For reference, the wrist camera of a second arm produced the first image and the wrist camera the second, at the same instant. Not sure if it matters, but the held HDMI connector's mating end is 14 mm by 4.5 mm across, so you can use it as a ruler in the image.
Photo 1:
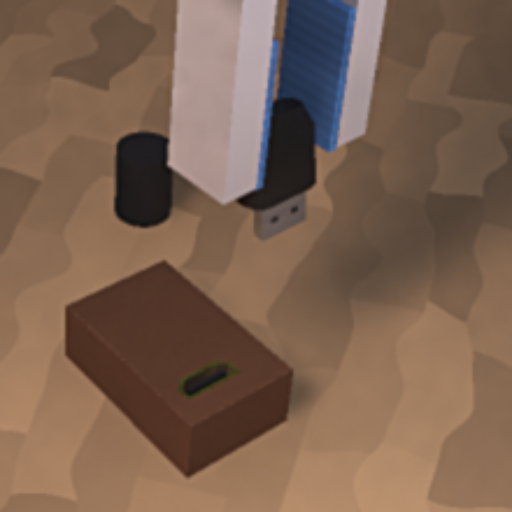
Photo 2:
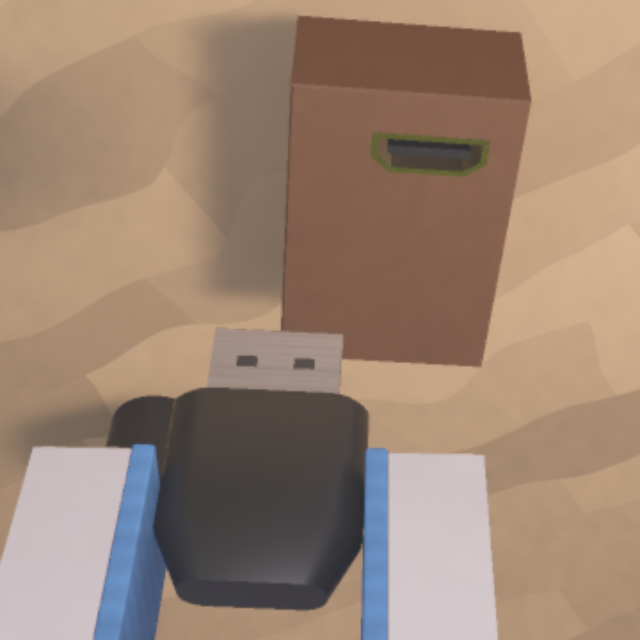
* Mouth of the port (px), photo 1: [206, 378]
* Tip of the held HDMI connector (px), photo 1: [277, 228]
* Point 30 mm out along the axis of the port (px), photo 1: [214, 281]
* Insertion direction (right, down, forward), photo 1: [-0.04, 0.84, 0.55]
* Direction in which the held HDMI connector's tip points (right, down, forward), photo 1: [0.06, 0.92, 0.40]
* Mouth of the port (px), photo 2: [429, 155]
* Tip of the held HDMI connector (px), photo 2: [280, 340]
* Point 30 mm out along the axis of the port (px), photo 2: [435, 307]
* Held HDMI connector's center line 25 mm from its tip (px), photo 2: [256, 550]
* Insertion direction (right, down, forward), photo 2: [-0.02, -0.65, 0.76]
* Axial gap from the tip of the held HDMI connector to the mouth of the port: 37.6 mm
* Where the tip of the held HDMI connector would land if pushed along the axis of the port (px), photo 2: [298, 142]
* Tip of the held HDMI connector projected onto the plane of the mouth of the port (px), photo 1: [263, 349]
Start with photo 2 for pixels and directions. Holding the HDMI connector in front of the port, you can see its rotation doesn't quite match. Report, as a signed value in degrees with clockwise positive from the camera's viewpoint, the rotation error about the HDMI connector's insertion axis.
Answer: -2.9 degrees
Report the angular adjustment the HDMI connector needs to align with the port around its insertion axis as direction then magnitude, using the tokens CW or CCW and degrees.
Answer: CW 2.9
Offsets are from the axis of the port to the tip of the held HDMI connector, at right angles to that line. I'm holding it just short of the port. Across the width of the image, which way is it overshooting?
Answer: To the left.
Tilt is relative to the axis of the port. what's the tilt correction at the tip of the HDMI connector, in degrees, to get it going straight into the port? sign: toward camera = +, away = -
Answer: -11.4°
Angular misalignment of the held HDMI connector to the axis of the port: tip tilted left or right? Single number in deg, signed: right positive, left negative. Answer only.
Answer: 1.9
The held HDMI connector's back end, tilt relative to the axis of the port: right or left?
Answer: Left
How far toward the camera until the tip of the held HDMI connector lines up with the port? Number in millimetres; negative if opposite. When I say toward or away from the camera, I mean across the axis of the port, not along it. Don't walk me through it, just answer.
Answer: -1.5
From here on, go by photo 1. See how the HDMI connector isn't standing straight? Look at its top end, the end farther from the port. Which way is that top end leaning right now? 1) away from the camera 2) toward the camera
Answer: 1
